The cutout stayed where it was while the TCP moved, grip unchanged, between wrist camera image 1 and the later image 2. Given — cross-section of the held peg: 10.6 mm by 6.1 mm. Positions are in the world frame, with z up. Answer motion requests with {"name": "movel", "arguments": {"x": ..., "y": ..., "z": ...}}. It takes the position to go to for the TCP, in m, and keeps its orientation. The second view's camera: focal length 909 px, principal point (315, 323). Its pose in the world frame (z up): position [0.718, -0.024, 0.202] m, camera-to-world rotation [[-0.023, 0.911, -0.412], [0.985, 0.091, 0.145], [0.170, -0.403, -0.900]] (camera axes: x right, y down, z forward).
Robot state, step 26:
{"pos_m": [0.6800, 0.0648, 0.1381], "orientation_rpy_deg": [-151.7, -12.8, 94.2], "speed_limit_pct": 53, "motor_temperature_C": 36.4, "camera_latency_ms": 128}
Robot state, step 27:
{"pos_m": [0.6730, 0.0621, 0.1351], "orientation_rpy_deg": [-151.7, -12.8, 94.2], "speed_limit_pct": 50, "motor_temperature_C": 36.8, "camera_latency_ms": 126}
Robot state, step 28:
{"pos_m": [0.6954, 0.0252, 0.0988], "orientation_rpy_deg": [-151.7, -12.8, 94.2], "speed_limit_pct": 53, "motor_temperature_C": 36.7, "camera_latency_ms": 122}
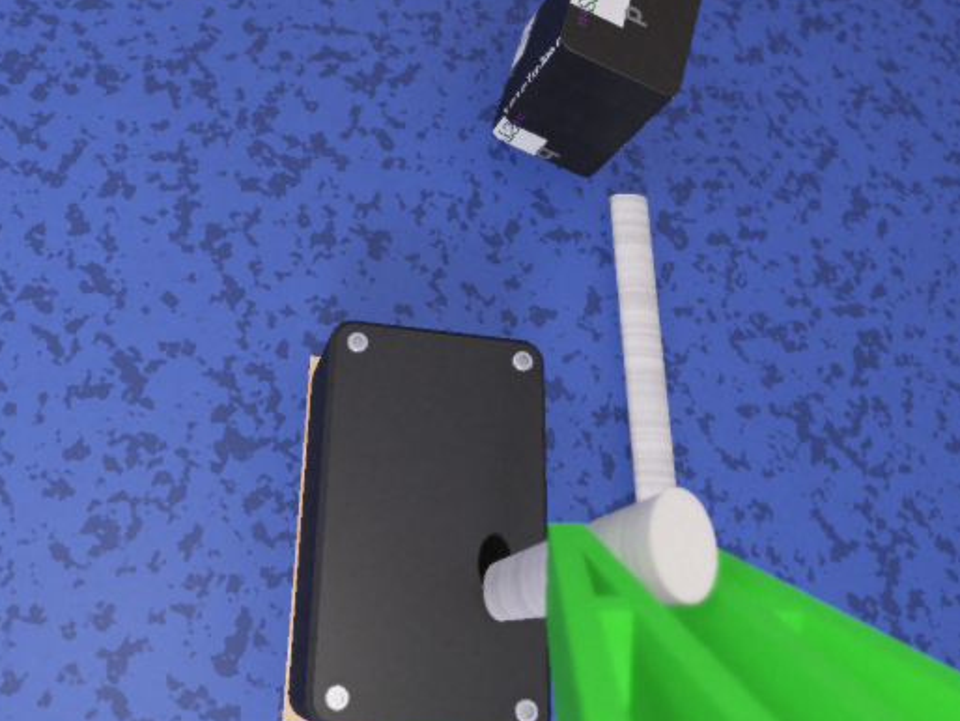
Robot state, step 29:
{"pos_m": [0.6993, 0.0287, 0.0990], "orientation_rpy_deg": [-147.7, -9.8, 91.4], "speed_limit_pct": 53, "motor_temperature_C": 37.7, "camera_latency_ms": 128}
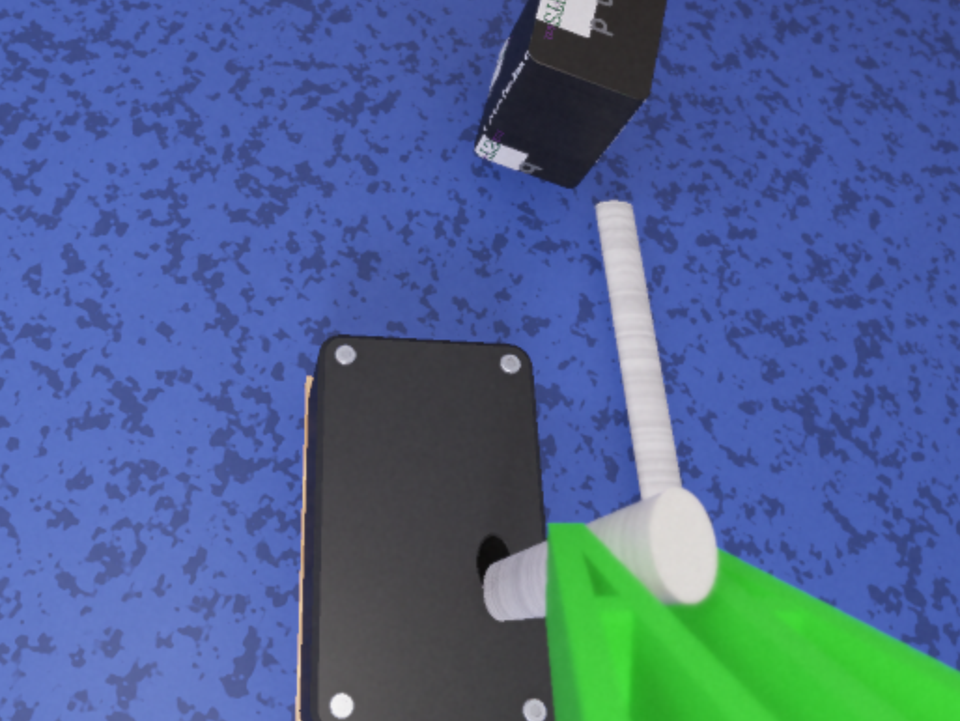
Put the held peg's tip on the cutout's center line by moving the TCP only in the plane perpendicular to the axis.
{"name": "movel", "arguments": {"x": 0.6941, "y": 0.0288, "z": 0.0990}}
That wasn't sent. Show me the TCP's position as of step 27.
[0.6730, 0.0621, 0.1351]
